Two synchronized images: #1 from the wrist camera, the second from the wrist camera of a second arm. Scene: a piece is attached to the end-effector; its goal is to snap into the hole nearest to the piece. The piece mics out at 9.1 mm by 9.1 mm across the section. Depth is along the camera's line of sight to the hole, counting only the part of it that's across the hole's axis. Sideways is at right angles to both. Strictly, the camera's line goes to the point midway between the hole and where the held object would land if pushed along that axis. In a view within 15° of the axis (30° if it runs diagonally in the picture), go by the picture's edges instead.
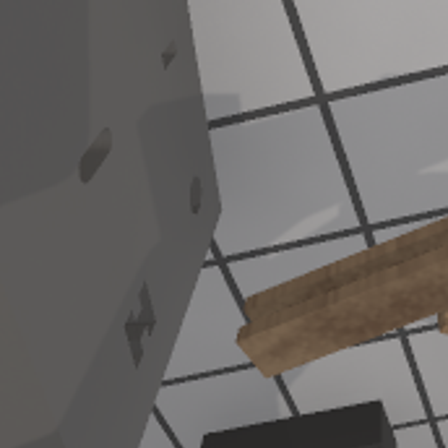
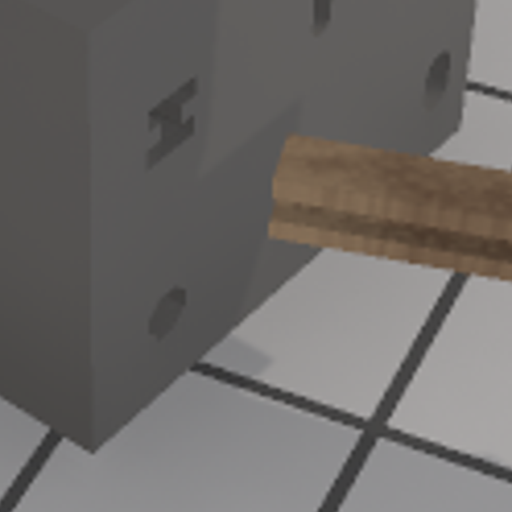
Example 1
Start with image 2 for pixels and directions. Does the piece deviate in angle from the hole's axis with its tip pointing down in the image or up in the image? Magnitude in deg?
17° down
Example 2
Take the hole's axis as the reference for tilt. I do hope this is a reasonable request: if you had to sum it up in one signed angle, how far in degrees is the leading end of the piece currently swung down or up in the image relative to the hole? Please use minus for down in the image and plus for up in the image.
-17°
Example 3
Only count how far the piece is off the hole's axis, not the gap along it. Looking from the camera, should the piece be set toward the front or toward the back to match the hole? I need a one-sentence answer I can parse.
It should be set toward the back.
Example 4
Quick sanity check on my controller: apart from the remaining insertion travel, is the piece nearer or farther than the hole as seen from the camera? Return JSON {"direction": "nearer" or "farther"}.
{"direction": "nearer"}
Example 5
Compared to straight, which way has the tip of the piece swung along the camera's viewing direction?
Toward the camera
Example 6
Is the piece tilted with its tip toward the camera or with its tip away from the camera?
It's tilted 18° with its tip toward the camera.
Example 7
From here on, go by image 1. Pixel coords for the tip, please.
[255, 337]
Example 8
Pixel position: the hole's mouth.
[141, 324]
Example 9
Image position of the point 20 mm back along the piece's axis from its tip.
[366, 293]
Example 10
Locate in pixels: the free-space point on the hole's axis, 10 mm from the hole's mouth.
[203, 321]
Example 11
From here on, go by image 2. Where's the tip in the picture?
[278, 185]
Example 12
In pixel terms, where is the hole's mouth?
[171, 123]
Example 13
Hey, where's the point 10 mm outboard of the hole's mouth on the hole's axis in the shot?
[235, 155]
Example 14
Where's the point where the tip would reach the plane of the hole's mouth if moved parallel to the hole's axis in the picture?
[159, 124]
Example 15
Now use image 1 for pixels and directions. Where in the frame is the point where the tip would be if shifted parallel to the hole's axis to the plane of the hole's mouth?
[141, 341]
